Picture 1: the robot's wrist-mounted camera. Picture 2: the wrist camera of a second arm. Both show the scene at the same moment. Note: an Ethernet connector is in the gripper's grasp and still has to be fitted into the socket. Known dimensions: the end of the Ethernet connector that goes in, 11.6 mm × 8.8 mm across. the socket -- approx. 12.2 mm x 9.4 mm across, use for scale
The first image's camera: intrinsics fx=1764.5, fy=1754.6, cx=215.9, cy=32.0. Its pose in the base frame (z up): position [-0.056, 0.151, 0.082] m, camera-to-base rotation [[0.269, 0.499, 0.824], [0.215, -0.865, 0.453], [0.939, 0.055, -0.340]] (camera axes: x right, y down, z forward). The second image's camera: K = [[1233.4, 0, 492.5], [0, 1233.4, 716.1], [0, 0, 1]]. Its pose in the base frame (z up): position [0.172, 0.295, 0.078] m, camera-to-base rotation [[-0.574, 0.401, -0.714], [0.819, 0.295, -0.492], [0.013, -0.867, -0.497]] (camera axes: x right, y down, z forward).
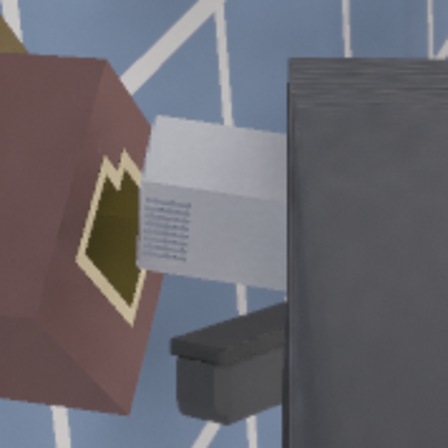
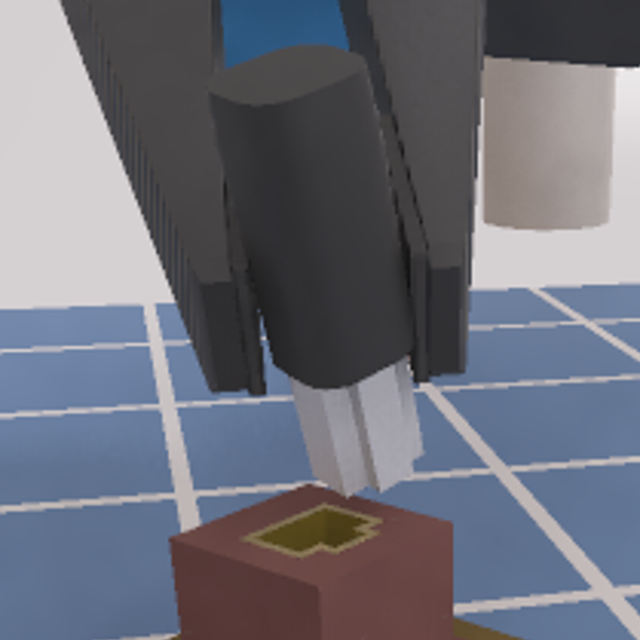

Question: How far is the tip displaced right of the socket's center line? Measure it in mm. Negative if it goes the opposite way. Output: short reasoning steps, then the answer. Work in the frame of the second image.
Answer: Tip at (369, 466), socket at (313, 529)
Gap along the axis ≈ 5.3 mm
Pushed straight in, it lands at (370, 508)
Its miss has a component of 58.5 px right
Scale that way ≈ 8.51 px/mm
Offset = 58.5 / 8.51 = 6.9 mm
Answer: 6.9
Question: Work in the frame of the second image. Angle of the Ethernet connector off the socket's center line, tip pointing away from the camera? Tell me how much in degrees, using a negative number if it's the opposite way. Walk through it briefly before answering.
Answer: If it were straight, the Ethernet connector would be seen about 72° from end-on
It's seen about 56° from end-on
Its rear end leans 72 - 56 = 16° closer to the camera, so its tip points farther from the camera
Answer: 16
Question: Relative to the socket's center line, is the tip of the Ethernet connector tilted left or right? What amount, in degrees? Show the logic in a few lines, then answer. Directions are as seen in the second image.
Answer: Tip at (369, 466)
30 mm back along its center line: (316, 219)
If it were straight, that would be at (359, 194)
The difference has a component of 44.1 px left
At about 9.68 px/mm, that's 44.1 / 9.68 = 4.6 mm
Its rear end leans asin(4.6 / 30) = 9° that way, so its tip points right
Answer: 9° right
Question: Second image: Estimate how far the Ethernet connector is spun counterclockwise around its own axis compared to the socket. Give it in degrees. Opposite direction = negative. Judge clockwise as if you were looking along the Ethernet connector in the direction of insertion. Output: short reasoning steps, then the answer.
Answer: Across its tip, its midline runs from (330, 488) to (407, 445)
Matched to the socket, that would run from (338, 493) to (398, 441)
So it's rolled about 15° clockwise
Answer: -15
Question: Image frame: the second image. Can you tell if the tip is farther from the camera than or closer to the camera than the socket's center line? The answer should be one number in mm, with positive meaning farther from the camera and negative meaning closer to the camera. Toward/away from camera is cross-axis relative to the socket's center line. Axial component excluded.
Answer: 6.3
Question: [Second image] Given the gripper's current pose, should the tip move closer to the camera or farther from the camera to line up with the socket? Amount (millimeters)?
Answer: 6.3 mm closer
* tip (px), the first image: (144, 192)
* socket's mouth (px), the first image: (118, 243)
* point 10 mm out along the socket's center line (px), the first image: (229, 254)
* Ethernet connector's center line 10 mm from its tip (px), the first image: (269, 211)
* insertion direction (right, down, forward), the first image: [-0.94, -0.05, 0.34]
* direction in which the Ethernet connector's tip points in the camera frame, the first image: [-0.99, -0.15, 0.05]
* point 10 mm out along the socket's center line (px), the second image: (308, 445)
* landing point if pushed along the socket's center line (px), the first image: (84, 187)
